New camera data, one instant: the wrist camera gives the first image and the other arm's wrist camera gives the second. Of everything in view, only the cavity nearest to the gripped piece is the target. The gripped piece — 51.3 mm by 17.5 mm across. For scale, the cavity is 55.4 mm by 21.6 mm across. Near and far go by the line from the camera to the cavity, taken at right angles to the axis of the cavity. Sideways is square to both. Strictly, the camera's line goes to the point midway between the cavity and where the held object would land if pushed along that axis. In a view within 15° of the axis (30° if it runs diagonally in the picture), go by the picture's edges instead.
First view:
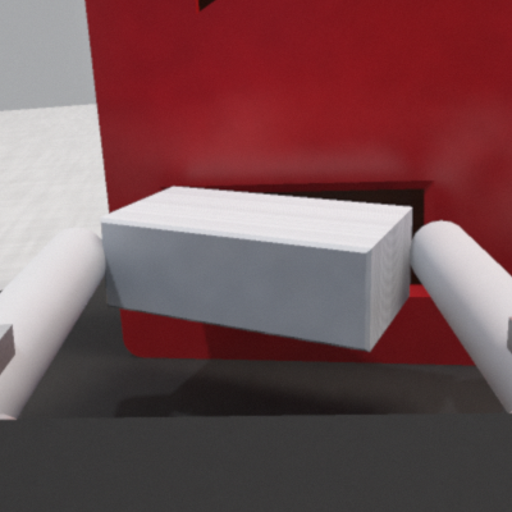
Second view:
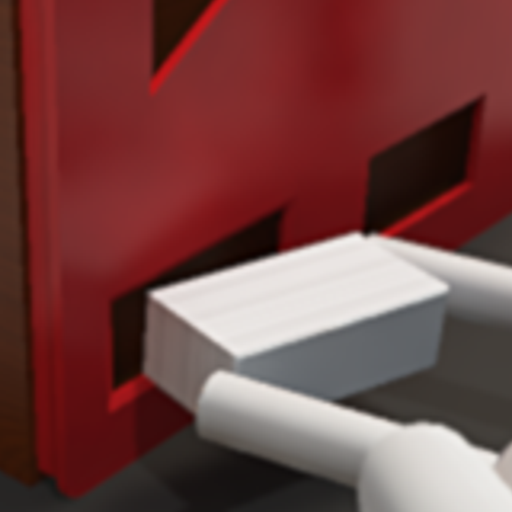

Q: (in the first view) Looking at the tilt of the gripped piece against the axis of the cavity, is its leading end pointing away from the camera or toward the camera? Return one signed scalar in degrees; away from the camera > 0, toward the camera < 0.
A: -7

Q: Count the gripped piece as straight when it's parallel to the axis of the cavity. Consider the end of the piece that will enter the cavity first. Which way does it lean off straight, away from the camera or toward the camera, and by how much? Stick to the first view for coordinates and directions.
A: Toward the camera, 7°

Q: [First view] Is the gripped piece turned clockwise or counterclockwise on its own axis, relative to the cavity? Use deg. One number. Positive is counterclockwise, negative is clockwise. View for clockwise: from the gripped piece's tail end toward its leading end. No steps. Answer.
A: -3

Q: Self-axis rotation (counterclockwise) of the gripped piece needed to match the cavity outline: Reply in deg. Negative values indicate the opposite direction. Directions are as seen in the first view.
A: 3

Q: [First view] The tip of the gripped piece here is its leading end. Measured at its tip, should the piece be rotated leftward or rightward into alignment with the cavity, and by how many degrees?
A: Leftward, 13°

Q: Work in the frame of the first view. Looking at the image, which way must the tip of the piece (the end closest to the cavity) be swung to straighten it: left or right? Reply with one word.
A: left

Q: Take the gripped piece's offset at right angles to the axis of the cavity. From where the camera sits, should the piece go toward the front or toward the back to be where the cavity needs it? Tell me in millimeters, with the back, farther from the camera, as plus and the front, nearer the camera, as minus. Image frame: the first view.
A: +3.6 mm

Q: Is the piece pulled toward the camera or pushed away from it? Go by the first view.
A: pulled
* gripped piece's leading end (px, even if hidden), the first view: (286,237)
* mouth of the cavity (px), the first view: (294,241)
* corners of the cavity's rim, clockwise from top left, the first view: (168,195), (424,189), (425,288), (177,287)
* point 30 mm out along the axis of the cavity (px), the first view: (272,287)
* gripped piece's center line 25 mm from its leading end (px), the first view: (230,276)
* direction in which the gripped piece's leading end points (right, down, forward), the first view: [0.43, -0.25, 0.86]
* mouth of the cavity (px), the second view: (206,300)
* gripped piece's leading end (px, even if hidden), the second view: (250,300)
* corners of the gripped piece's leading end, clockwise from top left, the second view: (149,294), (351,236), (342,306), (145,368)
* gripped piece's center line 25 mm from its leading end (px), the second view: (333,355)
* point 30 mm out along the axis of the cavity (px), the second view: (328,350)
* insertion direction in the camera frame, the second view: [-0.73, -0.37, 0.57]
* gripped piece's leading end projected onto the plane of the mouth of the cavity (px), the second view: (206,282)
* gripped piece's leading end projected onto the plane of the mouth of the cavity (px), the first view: (293,223)
